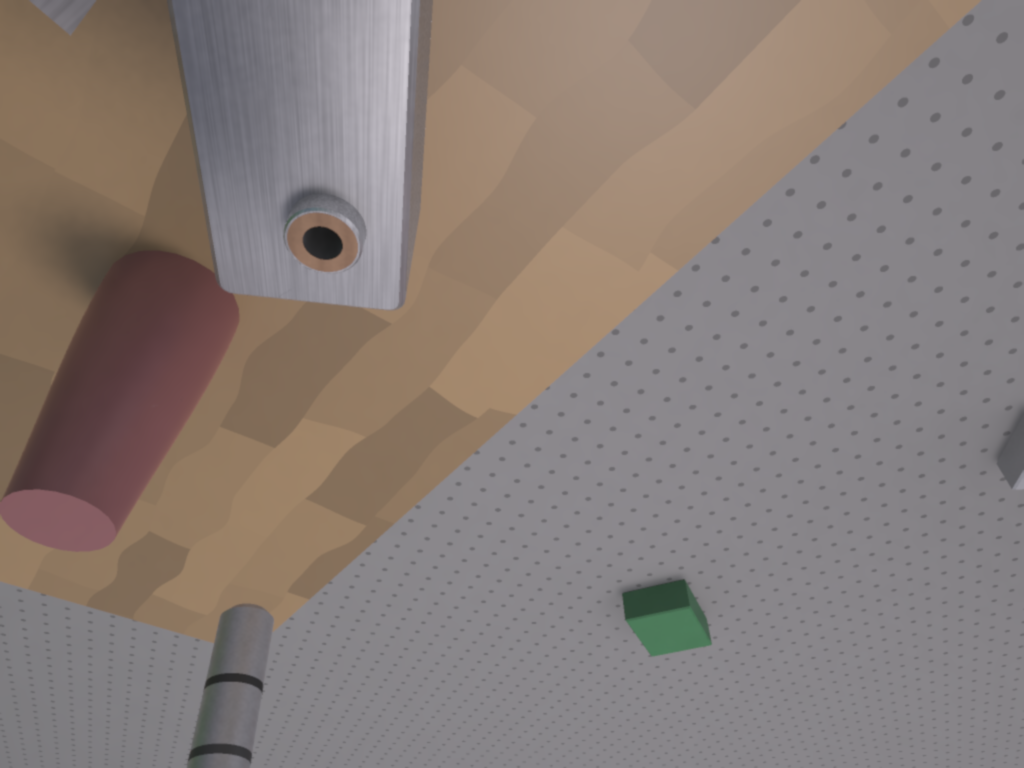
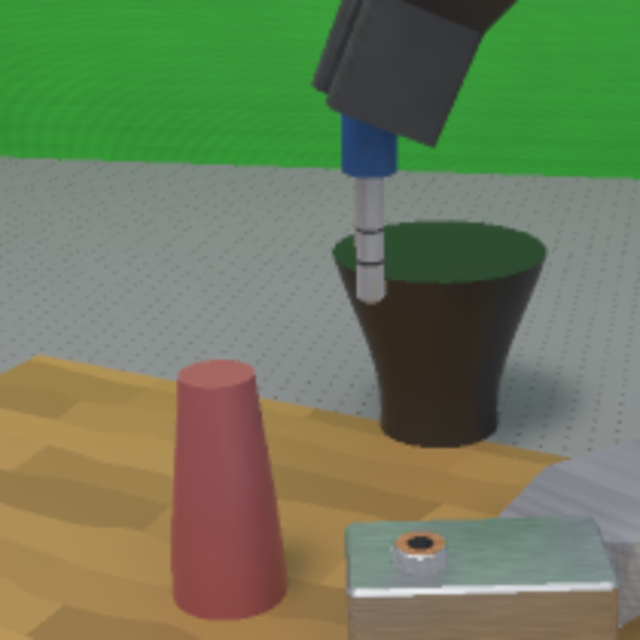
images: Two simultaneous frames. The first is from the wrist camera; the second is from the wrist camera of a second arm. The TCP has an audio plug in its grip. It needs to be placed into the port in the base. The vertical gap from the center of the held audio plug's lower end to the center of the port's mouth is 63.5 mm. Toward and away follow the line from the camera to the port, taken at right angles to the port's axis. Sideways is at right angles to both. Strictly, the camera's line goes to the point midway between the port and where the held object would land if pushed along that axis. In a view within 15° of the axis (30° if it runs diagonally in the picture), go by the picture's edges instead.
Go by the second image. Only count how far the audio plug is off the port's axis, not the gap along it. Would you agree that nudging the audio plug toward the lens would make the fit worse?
Yes
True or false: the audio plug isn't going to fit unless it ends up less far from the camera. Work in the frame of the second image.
False
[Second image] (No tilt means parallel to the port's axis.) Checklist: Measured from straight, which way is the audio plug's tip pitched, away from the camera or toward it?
The tip is pitched 4° away from the camera.
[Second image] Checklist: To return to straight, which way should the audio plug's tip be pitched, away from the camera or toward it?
The tip should be pitched 4° toward the camera.
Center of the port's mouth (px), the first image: (322, 243)
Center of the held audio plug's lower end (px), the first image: (248, 612)
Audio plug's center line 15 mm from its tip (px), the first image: (224, 739)
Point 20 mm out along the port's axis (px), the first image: (299, 316)
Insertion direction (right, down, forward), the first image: [0.00, -0.70, 0.71]
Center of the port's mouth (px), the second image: (420, 543)
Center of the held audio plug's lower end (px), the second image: (370, 299)
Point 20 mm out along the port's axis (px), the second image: (420, 469)
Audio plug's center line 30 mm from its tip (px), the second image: (369, 169)
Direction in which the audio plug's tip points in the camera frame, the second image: [0.01, 0.89, 0.45]
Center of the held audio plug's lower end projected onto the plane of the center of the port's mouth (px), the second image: (374, 548)
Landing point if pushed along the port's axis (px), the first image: (336, 294)
